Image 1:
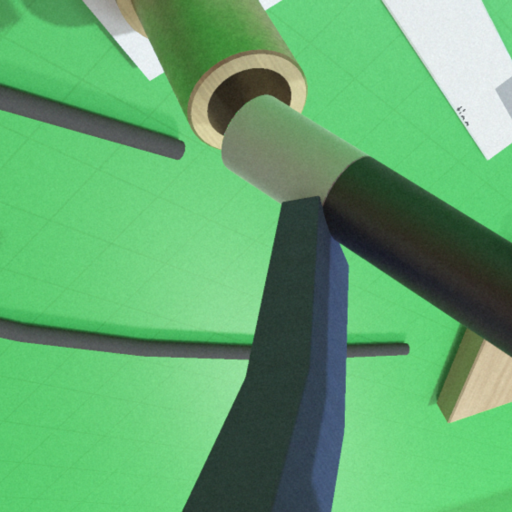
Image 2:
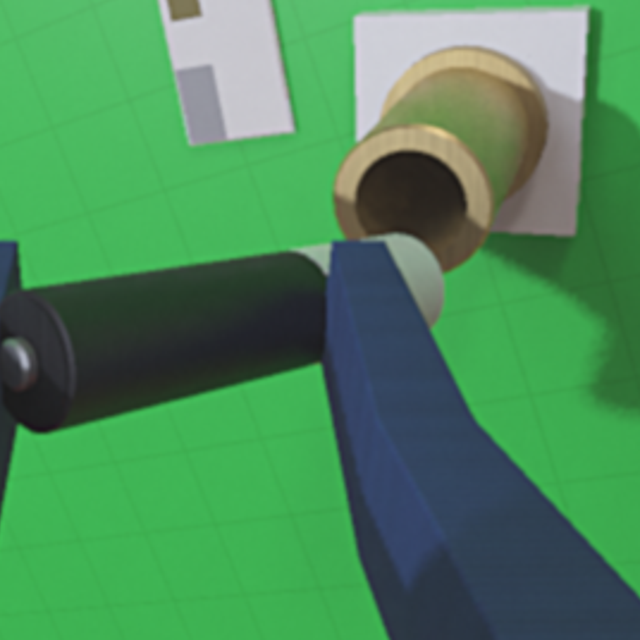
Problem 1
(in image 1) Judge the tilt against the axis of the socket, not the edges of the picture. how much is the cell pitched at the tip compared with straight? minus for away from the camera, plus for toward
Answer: +10°

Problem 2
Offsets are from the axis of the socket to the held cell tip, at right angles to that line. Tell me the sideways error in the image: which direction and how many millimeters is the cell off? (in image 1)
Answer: Left, 1.7 mm

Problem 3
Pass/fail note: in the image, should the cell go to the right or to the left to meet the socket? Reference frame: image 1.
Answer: To the right

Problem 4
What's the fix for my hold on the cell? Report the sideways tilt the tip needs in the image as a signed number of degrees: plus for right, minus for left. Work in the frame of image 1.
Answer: 25°

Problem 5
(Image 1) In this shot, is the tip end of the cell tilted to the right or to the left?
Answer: It's tilted to the left.

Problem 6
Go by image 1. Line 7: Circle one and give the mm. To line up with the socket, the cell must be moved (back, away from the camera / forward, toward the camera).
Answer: Back, away from the camera, 5.1 mm

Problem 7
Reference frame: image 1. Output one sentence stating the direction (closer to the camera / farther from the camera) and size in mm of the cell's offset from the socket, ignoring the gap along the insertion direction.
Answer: The cell is 5.1 mm closer to the camera.

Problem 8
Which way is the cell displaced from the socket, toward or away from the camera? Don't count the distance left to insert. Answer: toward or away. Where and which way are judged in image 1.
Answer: toward
